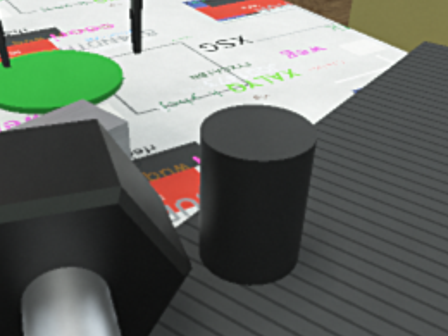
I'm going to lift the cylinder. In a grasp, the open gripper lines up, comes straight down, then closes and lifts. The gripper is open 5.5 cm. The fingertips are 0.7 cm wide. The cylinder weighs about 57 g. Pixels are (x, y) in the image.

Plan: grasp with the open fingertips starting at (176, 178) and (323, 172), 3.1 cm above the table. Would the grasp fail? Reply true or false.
false
